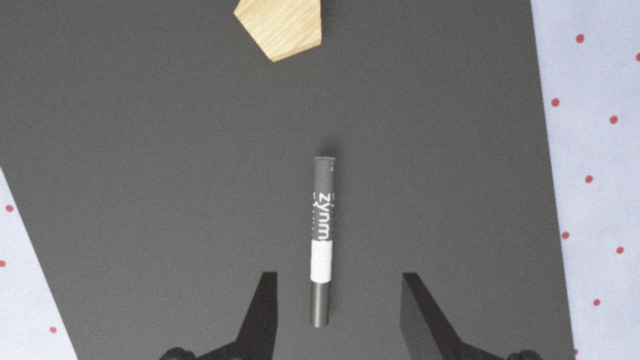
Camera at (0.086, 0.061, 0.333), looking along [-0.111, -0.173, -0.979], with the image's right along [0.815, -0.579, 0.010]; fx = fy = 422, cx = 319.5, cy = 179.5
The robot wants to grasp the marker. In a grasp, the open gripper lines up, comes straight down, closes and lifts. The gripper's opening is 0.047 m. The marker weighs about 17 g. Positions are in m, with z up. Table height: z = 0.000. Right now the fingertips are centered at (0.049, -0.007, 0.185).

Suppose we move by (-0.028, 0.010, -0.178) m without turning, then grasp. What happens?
A finger hits the marker on the way in.

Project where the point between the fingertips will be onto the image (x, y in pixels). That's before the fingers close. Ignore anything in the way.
(290, 201)

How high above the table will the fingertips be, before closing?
0.006 m

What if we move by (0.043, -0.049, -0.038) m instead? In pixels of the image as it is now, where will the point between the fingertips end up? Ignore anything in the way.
(466, 289)

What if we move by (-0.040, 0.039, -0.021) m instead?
(207, 257)
